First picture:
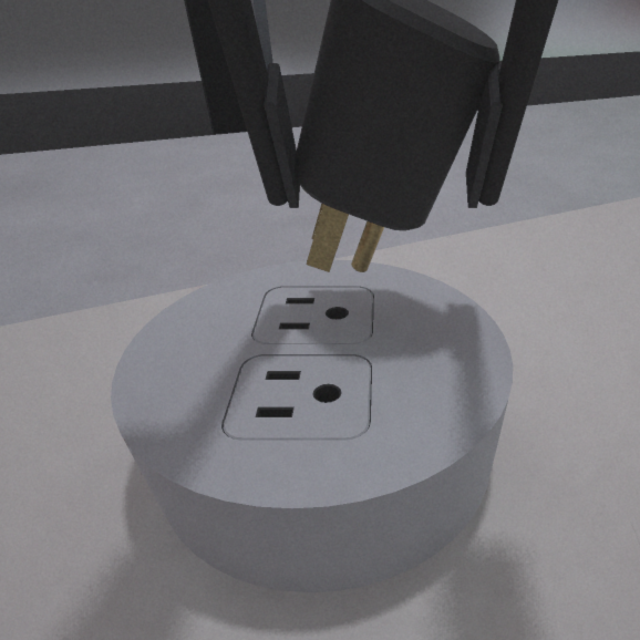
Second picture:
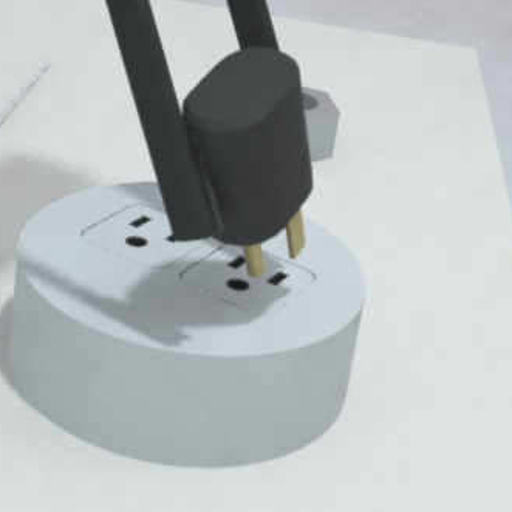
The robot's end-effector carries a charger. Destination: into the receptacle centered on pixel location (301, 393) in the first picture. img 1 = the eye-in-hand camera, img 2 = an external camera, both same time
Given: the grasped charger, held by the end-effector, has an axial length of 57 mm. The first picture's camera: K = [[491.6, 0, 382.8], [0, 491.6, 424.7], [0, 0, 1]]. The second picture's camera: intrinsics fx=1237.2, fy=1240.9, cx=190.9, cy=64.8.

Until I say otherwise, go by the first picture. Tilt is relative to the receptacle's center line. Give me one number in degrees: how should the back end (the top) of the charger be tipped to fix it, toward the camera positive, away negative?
-8°

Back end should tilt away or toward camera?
away

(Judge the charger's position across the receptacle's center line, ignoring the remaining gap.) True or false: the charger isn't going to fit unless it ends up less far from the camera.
True

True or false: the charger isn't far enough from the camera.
False

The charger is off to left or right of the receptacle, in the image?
Right

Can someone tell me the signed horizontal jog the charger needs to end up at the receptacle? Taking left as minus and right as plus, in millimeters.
-12.4 mm

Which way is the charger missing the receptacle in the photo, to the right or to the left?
It's missing it to the right.

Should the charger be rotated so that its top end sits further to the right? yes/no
no
